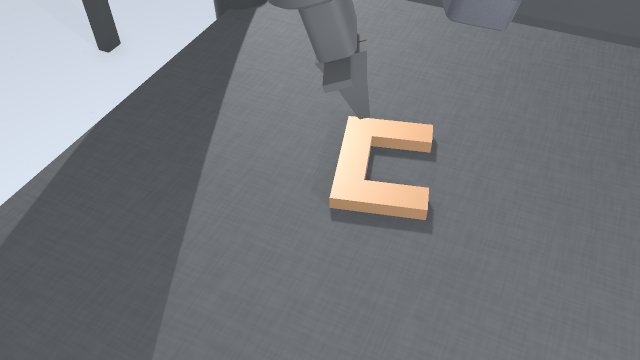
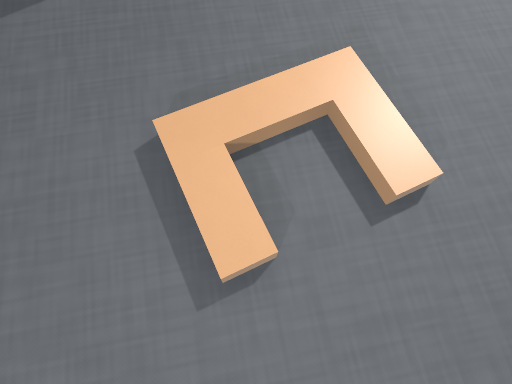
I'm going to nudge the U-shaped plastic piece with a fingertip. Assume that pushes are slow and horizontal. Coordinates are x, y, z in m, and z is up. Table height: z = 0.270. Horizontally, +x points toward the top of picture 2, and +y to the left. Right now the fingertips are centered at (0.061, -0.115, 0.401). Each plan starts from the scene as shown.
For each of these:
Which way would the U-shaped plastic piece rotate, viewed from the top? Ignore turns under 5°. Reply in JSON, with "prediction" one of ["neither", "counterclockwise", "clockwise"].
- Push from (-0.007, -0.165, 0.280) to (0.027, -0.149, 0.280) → {"prediction": "clockwise"}
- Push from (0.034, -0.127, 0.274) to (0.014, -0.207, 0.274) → {"prediction": "counterclockwise"}
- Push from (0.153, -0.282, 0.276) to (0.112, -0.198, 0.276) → {"prediction": "counterclockwise"}
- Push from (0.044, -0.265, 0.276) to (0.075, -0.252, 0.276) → {"prediction": "counterclockwise"}
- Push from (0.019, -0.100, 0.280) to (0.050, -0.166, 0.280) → {"prediction": "counterclockwise"}
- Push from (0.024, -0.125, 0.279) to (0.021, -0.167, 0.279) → {"prediction": "counterclockwise"}
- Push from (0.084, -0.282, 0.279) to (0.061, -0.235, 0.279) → {"prediction": "clockwise"}
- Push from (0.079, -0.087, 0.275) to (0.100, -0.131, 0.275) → {"prediction": "clockwise"}
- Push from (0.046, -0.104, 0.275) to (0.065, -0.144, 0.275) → {"prediction": "neither"}
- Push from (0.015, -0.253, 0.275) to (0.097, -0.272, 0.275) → {"prediction": "counterclockwise"}
